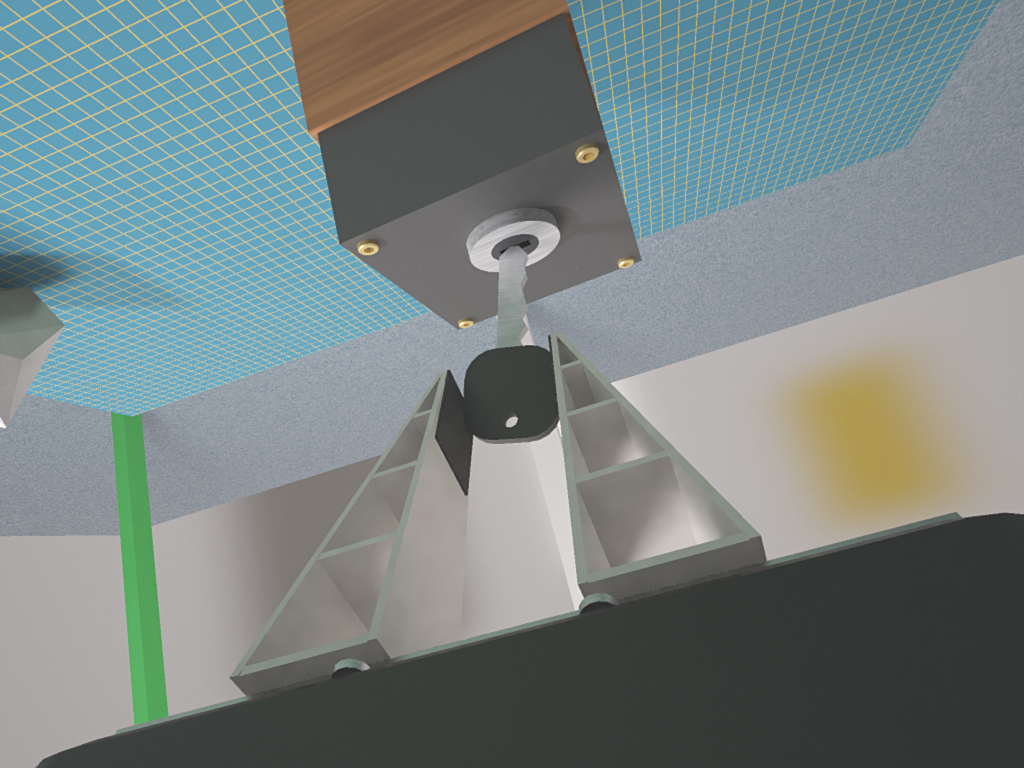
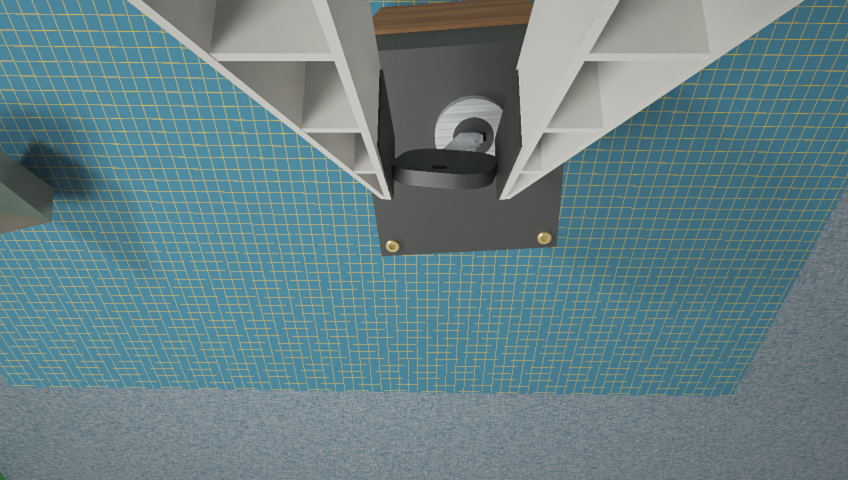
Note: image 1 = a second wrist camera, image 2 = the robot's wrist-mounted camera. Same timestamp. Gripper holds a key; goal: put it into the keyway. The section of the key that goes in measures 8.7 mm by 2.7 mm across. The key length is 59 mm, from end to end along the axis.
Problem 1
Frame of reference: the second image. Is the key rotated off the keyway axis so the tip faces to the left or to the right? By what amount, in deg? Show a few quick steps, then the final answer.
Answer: Tip at x=473, y=136
50 mm back along its center line: x=442, y=170
If it were straight, that would be at x=486, y=202
The difference has a component of 36.9 px to the left
At about 3.89 px/mm, that's 36.9 / 3.89 = 9.5 mm
Its tail end leans asin(9.5 / 50) = 11° that way, so its tip points to the right
Final answer: 11° right

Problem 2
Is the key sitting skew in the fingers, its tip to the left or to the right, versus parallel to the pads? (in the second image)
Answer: Right

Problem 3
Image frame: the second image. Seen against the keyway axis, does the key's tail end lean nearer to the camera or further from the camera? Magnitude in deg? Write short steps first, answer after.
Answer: Tip at x=473, y=136
50 mm back along its center line: x=442, y=170
If it were straight, that would be at x=486, y=202
The difference has a component of 36.8 px nearer to the camera
At about 3.5 px/mm, that's 36.8 / 3.5 = 10.5 mm
Its tail end leans asin(10.5 / 50) = 12° that way, so its tip points further from the camera
Final answer: 12° nearer

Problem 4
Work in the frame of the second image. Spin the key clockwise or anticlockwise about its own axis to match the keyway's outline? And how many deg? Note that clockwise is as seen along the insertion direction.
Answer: 4° anticlockwise

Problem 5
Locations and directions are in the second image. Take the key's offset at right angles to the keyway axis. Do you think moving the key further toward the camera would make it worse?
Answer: Yes

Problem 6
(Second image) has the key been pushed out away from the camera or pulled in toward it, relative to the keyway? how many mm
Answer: pulled in toward the camera, 0.6 mm
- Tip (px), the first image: x=515, y=249
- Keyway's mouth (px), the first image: x=515, y=247
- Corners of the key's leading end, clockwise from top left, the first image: x=509, y=247, x=518, y=245, x=520, y=251, x=512, y=252
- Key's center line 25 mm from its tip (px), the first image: x=513, y=324
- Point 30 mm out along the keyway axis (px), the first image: x=541, y=340
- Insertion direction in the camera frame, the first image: [-0.25, -0.93, 0.28]
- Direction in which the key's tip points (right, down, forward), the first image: [0.02, -0.93, 0.38]
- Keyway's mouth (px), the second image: x=473, y=137
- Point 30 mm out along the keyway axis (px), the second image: x=480, y=172
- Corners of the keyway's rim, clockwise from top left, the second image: x=460, y=133, x=486, y=132, x=486, y=141, x=460, y=142
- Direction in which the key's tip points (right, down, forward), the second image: [0.24, -0.38, 0.89]
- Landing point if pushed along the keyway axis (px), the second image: x=473, y=135
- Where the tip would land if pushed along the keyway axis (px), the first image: x=514, y=247

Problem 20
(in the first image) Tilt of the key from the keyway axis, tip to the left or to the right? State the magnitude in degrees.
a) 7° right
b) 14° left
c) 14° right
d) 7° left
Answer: c

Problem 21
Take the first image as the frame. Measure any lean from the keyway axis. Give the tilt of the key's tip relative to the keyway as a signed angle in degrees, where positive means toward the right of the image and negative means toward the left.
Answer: +14°
